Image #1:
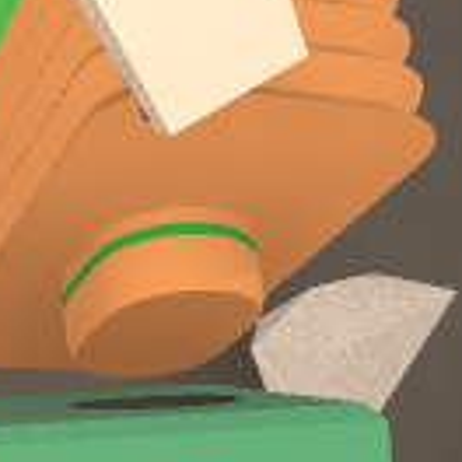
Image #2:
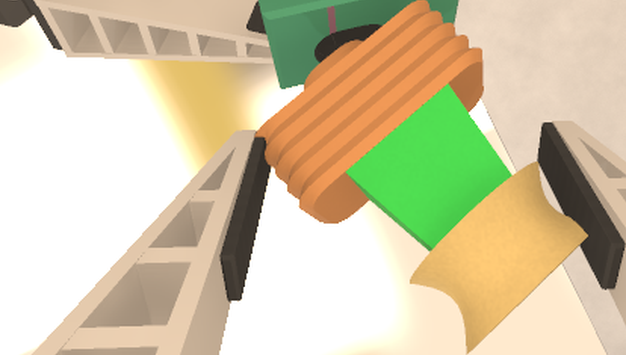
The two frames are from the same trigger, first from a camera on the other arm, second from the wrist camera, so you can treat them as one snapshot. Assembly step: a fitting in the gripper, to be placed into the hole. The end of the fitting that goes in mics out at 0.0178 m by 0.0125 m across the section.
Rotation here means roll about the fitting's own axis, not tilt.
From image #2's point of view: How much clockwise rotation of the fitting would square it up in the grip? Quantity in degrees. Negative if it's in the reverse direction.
13.9
